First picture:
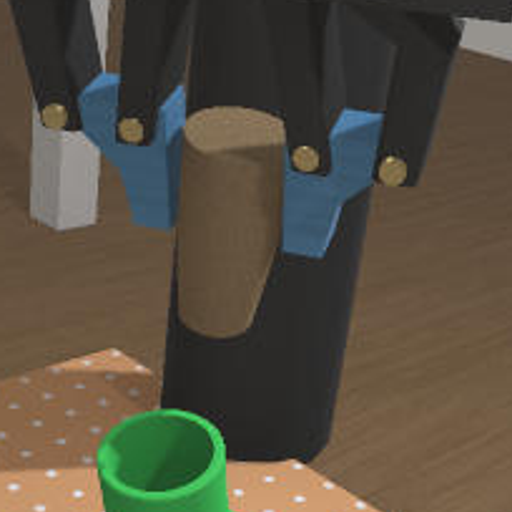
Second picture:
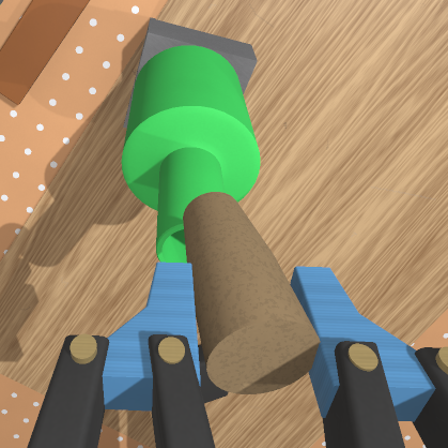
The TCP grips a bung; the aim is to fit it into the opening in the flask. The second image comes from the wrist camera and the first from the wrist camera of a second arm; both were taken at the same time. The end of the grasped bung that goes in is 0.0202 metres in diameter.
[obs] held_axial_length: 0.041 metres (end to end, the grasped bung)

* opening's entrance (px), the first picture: [160, 452]
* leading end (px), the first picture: [215, 313]
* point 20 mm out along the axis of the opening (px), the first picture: [151, 374]
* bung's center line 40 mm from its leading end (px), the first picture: [241, 139]
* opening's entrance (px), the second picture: [194, 251]
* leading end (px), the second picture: [211, 215]
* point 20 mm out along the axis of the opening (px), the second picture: [196, 305]
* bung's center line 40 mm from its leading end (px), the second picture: [262, 354]
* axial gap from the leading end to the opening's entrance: 13.2 mm
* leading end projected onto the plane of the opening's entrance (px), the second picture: [208, 183]
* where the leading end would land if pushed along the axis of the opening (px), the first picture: [218, 363]
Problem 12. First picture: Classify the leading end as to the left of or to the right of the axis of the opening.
right
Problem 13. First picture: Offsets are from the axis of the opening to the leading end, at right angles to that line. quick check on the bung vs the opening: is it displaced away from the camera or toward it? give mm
away from the camera, 25.0 mm
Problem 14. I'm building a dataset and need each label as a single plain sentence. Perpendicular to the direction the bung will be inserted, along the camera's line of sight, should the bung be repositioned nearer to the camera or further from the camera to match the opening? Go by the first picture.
It should be repositioned nearer to the camera.
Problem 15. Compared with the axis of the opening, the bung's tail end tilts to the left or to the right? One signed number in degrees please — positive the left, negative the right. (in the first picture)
-10
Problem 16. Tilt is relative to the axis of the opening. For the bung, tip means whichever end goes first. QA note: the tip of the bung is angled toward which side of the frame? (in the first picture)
Left
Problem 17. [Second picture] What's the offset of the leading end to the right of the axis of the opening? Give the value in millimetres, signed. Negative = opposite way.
+5.8
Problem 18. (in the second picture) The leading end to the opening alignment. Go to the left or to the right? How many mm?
left, 5.8 mm
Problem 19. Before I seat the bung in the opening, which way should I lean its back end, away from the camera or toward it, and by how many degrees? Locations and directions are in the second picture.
Away from the camera, by 2 degrees.
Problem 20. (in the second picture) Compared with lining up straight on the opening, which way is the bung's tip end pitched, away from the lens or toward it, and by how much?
Away from the lens, 2°
